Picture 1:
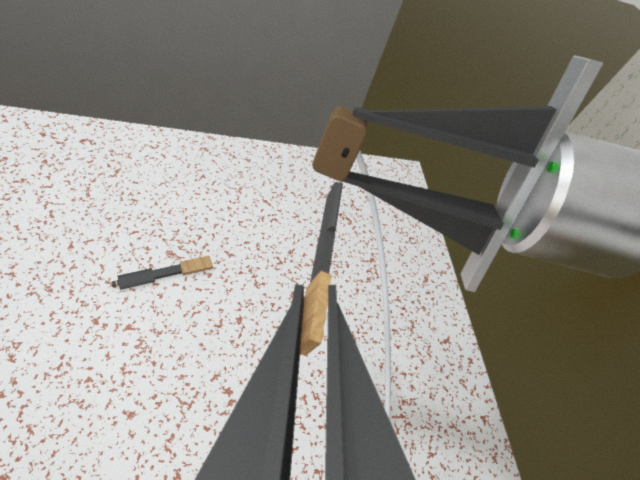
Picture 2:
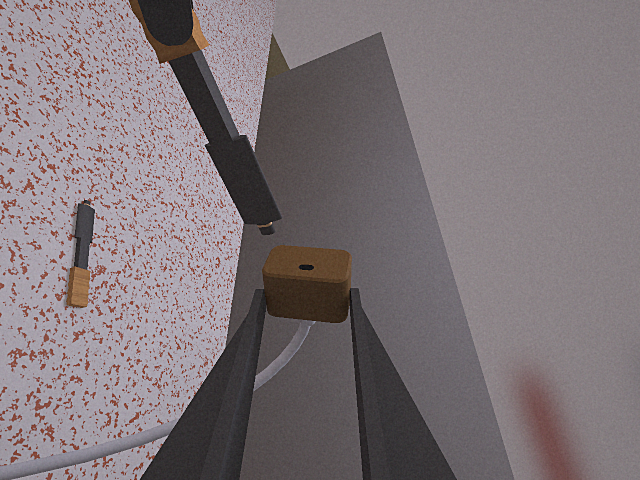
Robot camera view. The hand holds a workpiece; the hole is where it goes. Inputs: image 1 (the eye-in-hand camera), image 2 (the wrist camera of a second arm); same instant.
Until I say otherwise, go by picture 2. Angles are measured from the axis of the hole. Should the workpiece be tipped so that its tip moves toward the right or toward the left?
Its tip should move toward the left.

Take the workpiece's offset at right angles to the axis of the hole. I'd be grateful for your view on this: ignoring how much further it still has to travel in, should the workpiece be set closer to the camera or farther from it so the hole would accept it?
closer

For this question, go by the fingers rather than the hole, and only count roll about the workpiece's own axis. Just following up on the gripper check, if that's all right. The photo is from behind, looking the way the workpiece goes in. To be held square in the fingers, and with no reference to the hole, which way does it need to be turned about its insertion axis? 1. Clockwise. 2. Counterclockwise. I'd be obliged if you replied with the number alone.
2
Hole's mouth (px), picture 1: (345, 152)
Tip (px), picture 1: (335, 185)
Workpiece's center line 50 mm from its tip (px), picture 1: (319, 276)
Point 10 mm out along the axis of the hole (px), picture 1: (344, 160)
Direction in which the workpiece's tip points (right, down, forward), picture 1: [0.14, -0.73, 0.66]
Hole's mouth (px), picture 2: (306, 267)
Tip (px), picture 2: (268, 232)
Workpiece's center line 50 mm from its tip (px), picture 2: (189, 65)
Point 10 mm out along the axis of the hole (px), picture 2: (305, 241)
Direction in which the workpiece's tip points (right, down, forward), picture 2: [0.30, 0.78, 0.55]
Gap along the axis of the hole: 1.29 cm
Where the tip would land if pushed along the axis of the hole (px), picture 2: (272, 265)
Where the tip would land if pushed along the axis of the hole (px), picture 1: (337, 174)
